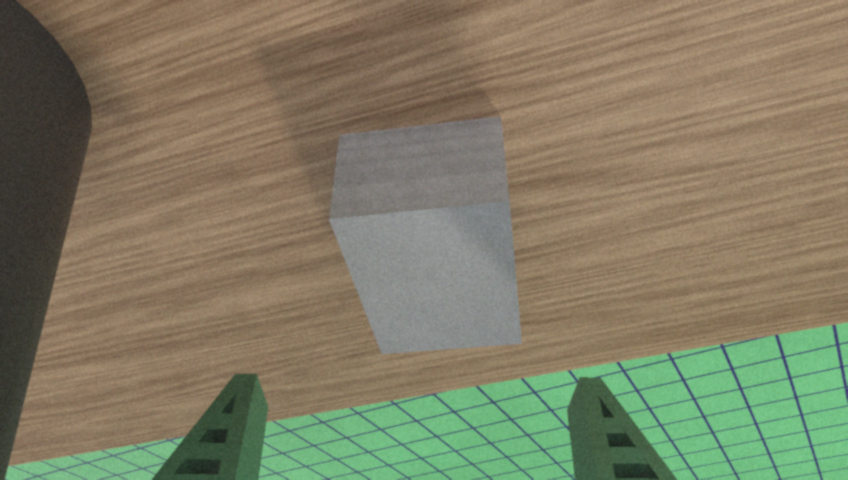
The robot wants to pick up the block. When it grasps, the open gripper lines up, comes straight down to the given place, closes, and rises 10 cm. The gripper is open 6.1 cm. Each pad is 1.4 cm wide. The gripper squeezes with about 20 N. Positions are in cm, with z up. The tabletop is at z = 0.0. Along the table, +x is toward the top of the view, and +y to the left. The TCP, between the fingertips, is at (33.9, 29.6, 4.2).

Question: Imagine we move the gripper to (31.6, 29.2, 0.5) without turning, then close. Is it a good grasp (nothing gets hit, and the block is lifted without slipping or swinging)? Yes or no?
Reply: No

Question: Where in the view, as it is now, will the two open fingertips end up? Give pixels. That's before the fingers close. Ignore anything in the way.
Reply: (318, 303) and (555, 305)
